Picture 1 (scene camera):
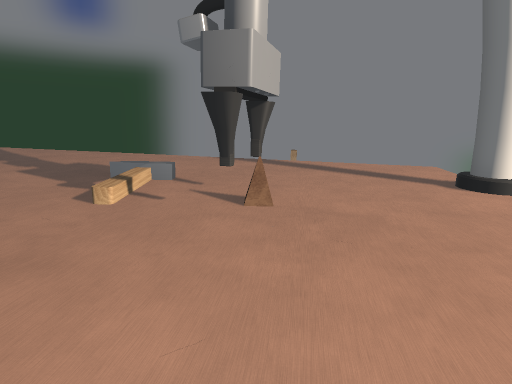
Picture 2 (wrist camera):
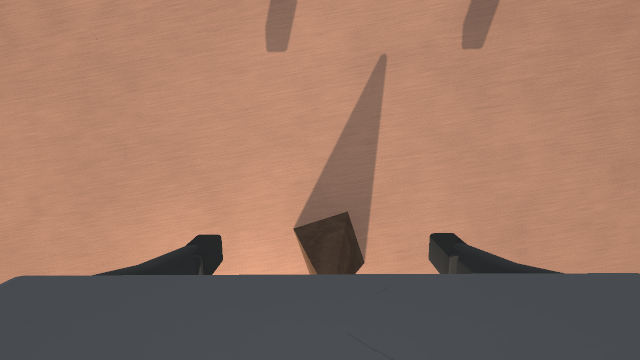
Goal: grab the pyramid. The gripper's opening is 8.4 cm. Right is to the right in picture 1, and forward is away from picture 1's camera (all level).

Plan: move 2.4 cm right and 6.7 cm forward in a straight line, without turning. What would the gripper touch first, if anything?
Nothing
